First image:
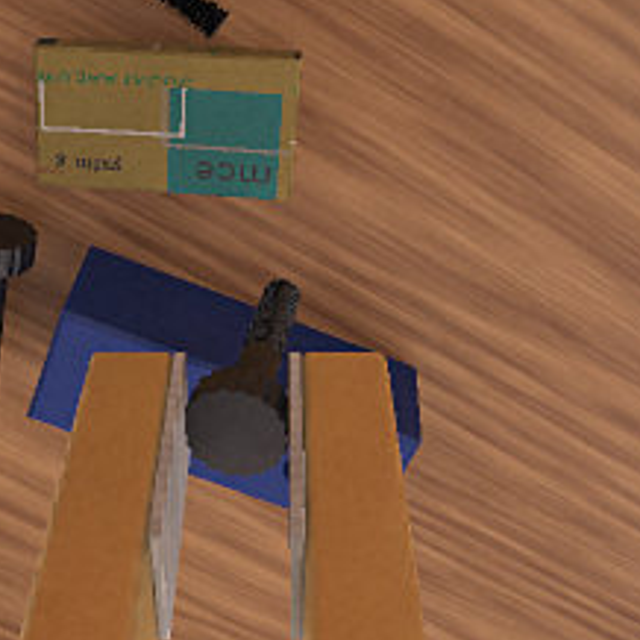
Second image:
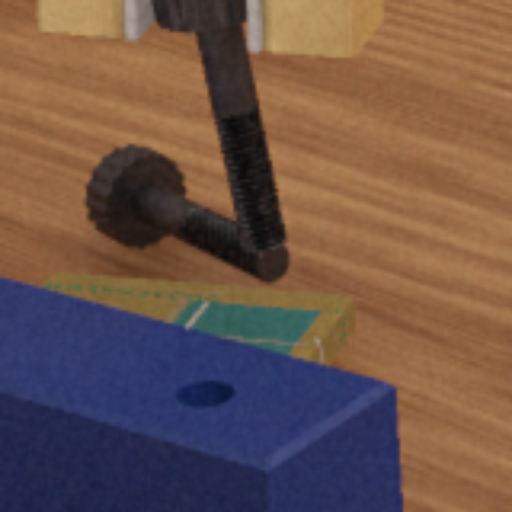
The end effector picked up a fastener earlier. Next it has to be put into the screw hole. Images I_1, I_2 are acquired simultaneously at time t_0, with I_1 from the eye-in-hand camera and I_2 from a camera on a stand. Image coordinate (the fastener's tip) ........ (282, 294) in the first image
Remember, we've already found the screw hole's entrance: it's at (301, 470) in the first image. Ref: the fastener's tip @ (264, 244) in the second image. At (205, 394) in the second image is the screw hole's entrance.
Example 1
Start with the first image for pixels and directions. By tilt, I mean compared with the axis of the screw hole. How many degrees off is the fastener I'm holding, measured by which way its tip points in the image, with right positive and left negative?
7°
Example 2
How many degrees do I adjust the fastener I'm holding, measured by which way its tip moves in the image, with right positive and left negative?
-7°
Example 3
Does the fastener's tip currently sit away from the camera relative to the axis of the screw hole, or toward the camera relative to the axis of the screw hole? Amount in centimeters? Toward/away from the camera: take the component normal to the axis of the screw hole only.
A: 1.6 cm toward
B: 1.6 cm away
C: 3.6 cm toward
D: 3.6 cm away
C
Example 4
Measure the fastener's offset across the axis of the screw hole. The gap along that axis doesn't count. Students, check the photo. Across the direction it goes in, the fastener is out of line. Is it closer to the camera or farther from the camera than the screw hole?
Closer
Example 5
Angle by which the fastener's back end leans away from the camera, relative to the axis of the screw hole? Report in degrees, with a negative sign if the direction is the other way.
2
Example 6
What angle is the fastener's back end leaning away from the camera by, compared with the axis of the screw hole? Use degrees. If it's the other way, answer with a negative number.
2
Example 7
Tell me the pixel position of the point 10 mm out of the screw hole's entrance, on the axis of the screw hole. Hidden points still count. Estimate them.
(299, 506)
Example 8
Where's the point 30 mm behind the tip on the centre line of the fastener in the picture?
(244, 405)
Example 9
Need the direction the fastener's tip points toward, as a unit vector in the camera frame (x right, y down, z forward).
[0.17, -0.56, 0.81]
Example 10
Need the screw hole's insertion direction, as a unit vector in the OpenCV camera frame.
[0.05, -0.55, 0.83]
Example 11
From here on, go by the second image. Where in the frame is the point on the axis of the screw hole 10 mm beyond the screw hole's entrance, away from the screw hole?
(198, 314)
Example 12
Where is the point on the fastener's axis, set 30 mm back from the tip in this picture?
(216, 18)
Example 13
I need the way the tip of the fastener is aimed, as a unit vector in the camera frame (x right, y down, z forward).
[0.17, 0.90, 0.40]
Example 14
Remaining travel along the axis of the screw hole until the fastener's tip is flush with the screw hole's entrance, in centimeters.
0.2 cm
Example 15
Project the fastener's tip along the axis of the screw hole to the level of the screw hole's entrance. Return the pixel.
(266, 262)
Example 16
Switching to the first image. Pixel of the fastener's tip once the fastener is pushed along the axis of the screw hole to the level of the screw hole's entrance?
(283, 286)
